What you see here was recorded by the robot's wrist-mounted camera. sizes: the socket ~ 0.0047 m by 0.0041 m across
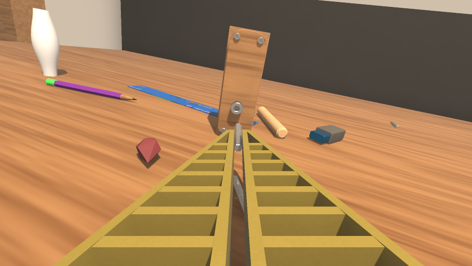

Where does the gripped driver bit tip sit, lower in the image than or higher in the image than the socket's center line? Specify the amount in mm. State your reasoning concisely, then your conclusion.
Tip at (238,125), socket at (236,108)
Gap along the axis ≈ 35.6 mm
Pushed straight in, it lands at (238,111)
Its miss has a component of 2.5 px toward the bottom of the picture
Scale that way ≈ 1.22 px/mm
Offset = 2.5 / 1.22 = 2.0 mm
Final answer: 2.0 mm lower
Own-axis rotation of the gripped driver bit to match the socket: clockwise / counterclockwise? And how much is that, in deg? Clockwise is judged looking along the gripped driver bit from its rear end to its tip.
Can't tell exactly from this view: probably between 16 degrees clockwise and 29 degrees counterclockwise. A closer look or another angle would help.
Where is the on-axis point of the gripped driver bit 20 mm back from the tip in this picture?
(238,137)
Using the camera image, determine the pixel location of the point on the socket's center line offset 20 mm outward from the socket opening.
(236,115)
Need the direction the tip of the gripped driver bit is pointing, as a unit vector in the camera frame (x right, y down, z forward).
[0.00, -0.36, 0.93]
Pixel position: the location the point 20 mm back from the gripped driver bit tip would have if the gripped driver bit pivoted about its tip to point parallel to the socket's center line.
(238,137)
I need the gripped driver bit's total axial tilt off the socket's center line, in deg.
0
